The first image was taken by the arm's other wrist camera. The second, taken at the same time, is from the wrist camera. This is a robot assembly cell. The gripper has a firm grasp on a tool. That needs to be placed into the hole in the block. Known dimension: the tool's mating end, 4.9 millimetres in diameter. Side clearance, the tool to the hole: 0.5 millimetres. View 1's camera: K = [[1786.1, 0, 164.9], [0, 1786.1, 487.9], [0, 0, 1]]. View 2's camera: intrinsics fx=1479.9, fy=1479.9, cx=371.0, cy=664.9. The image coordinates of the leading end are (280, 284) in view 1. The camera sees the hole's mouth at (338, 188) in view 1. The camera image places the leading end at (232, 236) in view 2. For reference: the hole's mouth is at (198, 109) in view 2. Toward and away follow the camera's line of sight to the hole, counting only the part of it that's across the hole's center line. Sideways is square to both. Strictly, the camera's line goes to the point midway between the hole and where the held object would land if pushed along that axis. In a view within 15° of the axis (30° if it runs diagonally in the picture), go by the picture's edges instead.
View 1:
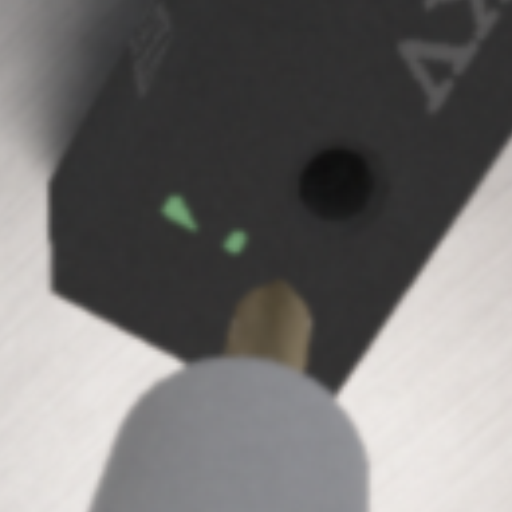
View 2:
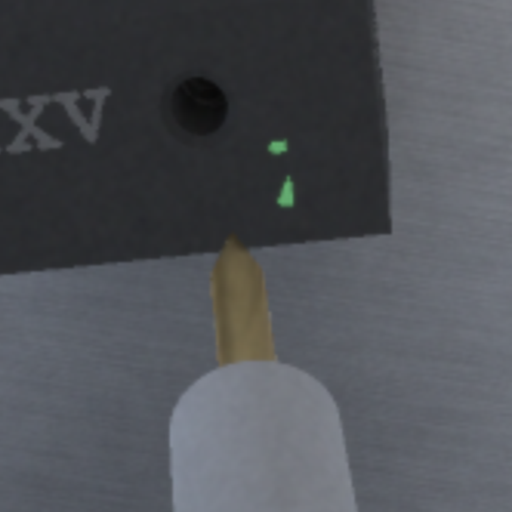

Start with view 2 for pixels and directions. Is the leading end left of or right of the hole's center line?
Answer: right

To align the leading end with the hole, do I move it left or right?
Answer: left

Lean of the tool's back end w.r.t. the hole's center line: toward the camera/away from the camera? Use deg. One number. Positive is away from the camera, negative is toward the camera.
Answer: +6

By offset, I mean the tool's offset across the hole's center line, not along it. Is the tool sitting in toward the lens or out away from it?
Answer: out

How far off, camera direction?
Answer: 3.7 mm too far from the camera.

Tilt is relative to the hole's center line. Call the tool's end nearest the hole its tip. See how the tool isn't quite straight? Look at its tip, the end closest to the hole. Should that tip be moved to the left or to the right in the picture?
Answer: Right

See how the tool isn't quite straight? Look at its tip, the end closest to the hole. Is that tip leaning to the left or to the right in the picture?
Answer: Left
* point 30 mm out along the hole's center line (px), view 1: (411, 325)
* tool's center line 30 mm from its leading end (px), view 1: (238, 481)
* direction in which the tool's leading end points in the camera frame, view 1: [0.13, -0.44, 0.89]
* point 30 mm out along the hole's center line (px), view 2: (166, 222)
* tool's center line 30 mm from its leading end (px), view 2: (255, 433)
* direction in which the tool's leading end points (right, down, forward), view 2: [-0.13, -0.72, 0.68]
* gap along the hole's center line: 20.2 mm
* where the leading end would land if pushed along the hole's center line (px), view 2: (246, 160)
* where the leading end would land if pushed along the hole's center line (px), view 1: (247, 197)

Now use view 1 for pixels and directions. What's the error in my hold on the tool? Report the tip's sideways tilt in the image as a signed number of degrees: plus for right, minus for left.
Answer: 10°
